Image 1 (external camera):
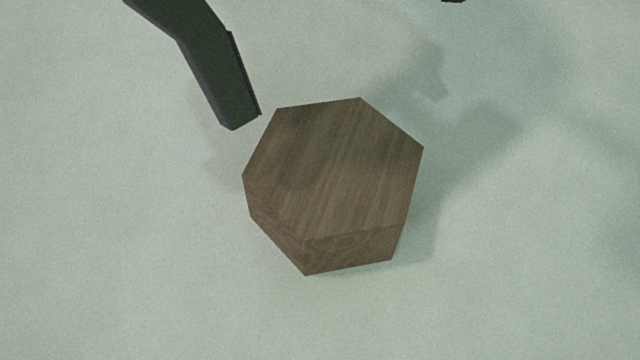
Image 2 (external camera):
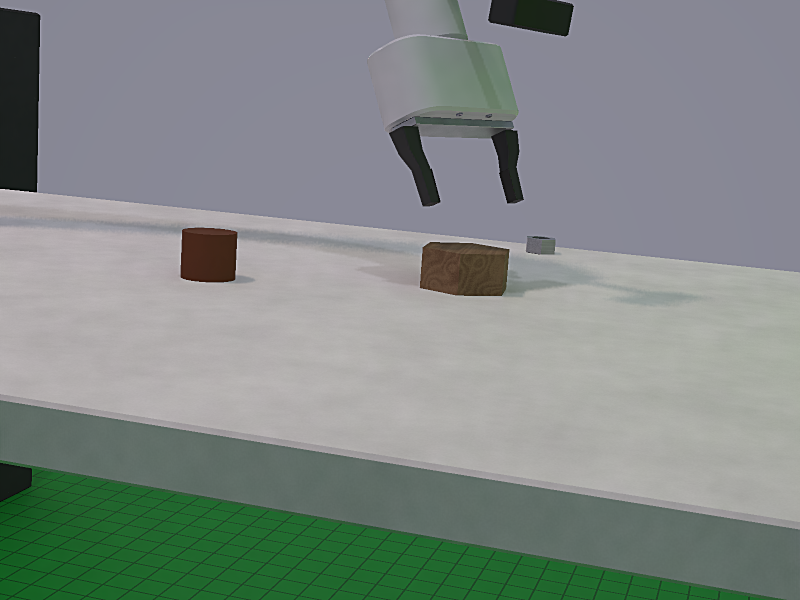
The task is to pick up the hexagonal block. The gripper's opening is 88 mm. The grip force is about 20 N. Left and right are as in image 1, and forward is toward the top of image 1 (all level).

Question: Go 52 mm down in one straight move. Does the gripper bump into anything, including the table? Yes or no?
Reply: Yes
